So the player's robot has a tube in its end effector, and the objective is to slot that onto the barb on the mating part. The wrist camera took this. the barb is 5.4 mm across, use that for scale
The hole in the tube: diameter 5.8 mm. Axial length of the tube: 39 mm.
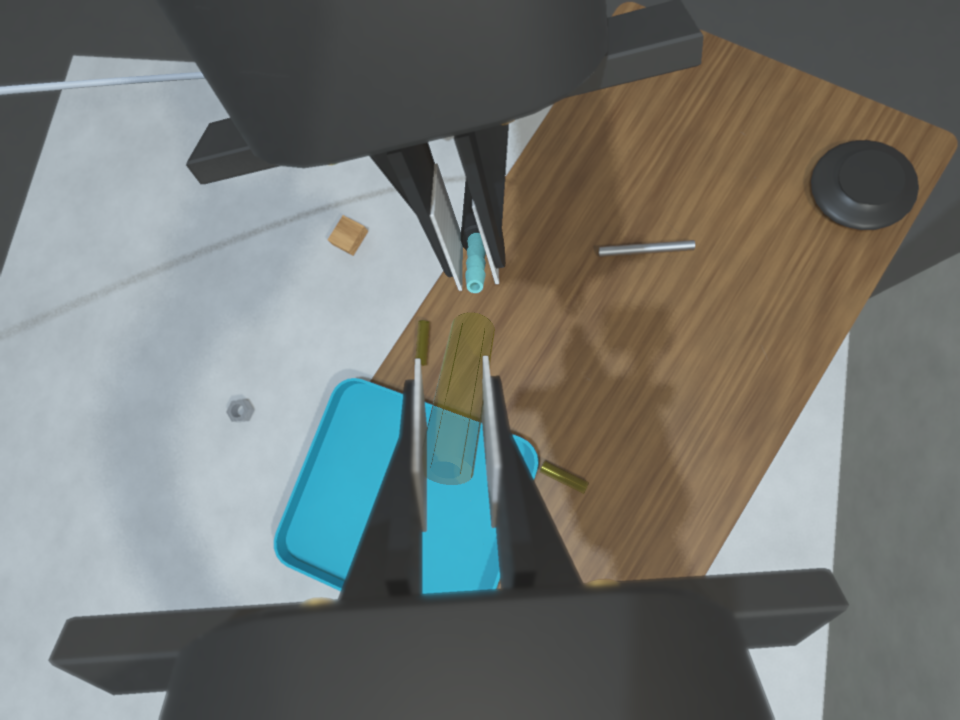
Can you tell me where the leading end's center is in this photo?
x=473, y=328
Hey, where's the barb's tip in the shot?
x=474, y=286
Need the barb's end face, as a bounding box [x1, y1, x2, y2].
[466, 280, 482, 292]
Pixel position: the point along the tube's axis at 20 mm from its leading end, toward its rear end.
x=460, y=391
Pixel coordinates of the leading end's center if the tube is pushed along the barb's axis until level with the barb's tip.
x=475, y=286
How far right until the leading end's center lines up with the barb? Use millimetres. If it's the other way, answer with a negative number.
-0.1
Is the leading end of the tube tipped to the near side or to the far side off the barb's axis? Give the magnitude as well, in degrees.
0°
